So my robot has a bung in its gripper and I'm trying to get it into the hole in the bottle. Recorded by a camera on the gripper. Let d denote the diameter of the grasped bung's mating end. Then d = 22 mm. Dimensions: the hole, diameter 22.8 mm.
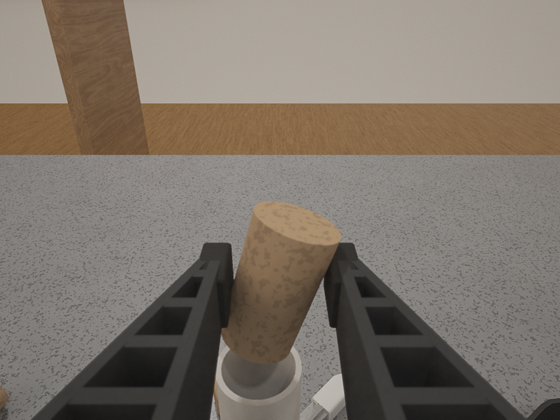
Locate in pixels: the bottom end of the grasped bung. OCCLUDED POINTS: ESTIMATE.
x=256, y=336

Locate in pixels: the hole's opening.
x=258, y=365

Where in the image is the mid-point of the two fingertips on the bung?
x=278, y=265

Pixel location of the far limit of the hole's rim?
x=257, y=337

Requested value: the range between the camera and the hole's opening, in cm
13.0 cm

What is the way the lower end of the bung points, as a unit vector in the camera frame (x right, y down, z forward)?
[-0.30, 0.89, 0.34]

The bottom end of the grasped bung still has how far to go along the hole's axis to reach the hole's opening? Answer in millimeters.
14.0 mm

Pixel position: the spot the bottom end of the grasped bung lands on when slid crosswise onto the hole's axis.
x=257, y=332

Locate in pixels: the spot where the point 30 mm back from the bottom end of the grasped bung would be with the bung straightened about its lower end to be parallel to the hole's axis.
x=253, y=249

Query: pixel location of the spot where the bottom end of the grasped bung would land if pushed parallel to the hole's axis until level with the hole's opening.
x=257, y=369

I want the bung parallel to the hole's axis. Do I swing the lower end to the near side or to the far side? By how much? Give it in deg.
Far side, 7°

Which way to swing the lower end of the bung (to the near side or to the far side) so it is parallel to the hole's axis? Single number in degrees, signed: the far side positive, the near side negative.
7

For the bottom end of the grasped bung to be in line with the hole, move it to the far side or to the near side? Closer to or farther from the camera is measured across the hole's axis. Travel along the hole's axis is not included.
Far side

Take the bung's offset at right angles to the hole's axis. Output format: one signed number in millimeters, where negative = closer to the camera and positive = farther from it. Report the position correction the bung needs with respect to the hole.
1.3
